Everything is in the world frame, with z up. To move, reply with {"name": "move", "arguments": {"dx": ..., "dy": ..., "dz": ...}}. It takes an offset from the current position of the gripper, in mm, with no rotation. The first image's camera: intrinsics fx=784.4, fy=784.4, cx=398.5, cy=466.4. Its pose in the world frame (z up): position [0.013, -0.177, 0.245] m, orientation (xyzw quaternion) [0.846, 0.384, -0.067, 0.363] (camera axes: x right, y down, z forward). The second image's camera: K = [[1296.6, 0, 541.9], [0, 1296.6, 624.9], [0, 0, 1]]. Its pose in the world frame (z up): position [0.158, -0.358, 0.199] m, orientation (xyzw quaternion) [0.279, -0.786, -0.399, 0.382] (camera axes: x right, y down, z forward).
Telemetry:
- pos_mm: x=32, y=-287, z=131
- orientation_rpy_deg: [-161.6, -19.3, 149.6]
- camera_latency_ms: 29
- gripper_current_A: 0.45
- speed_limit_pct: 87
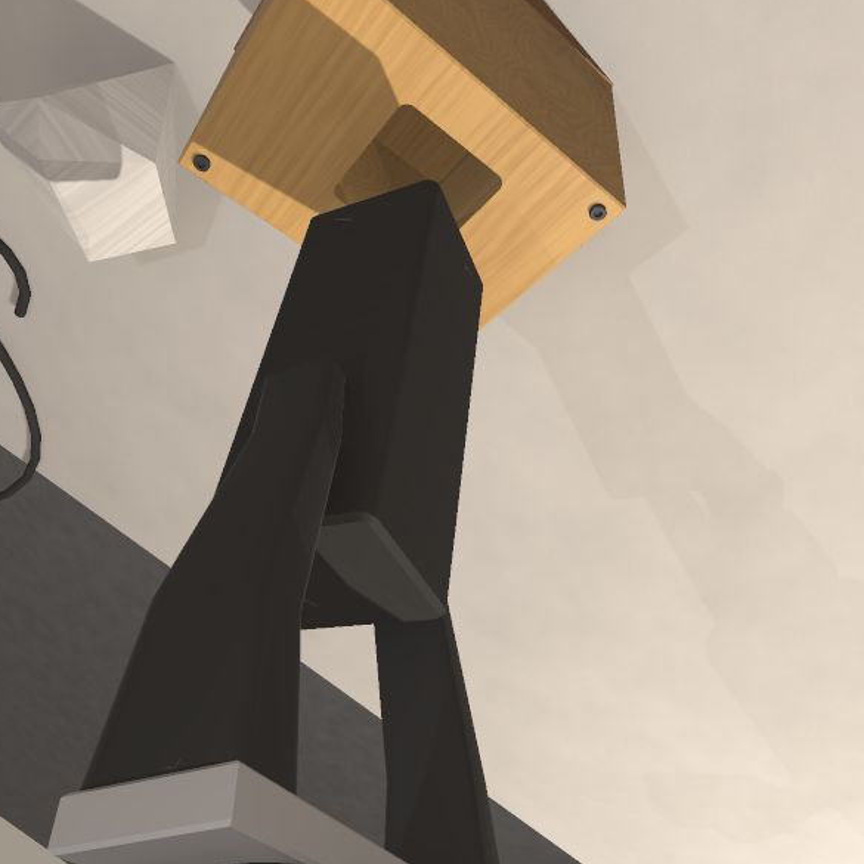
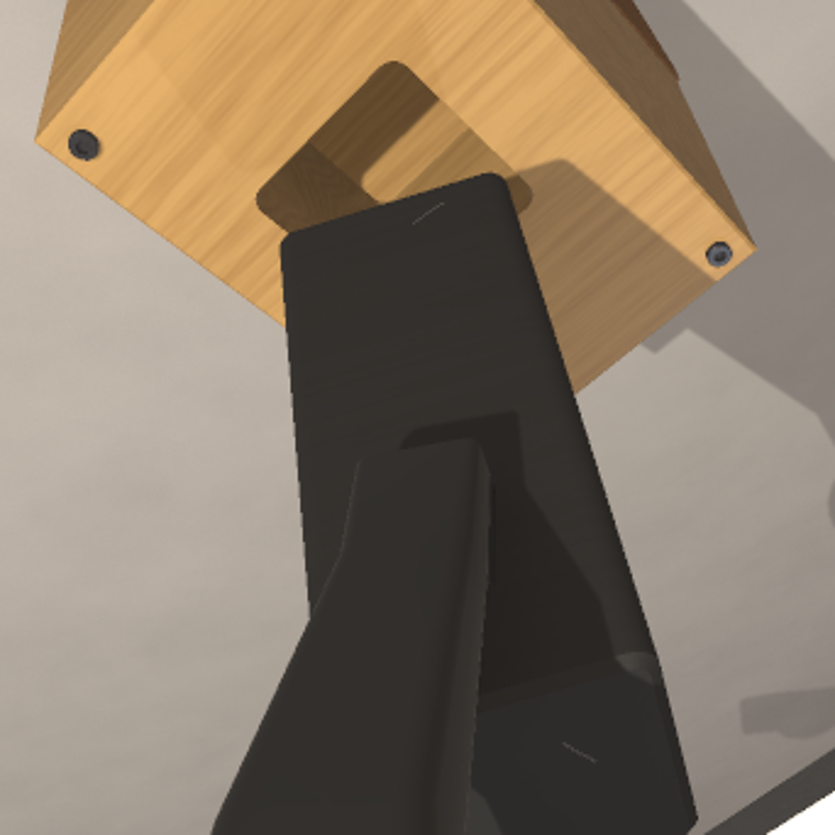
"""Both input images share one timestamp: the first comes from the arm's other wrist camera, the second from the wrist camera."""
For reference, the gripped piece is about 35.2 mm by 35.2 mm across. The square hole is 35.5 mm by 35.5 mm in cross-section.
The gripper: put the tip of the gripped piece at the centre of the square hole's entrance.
{"name": "move", "arguments": {"dx": -10, "dy": 1, "dz": -28}}
